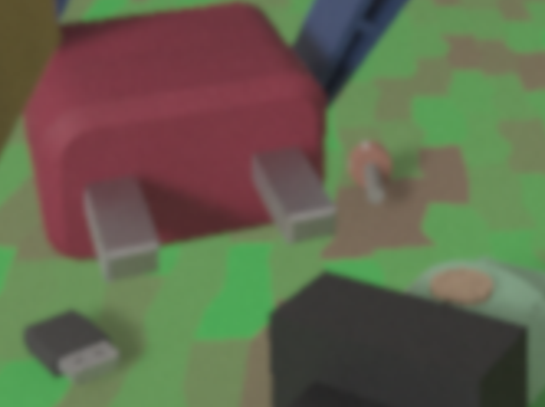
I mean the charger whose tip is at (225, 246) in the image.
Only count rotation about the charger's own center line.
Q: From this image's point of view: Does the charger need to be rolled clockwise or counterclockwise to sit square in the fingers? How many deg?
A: 27° clockwise

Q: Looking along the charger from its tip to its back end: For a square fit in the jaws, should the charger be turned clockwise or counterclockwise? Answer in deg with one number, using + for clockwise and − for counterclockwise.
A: 27
